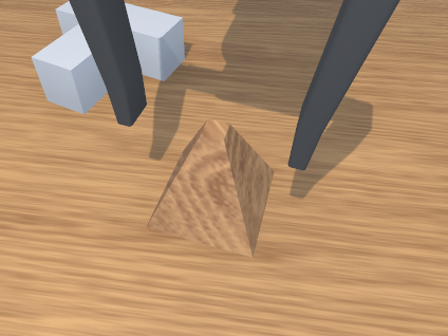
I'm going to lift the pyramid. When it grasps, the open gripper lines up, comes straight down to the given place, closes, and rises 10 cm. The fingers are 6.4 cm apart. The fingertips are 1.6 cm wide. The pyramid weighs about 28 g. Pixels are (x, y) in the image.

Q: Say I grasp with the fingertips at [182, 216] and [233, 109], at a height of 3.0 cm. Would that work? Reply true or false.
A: true
